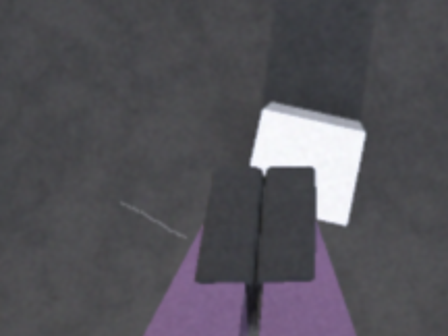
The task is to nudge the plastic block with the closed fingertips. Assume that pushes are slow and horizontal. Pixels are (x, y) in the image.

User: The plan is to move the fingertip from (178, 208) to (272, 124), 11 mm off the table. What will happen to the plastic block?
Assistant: It slides, and turns clockwise by about 20° (seen from above).
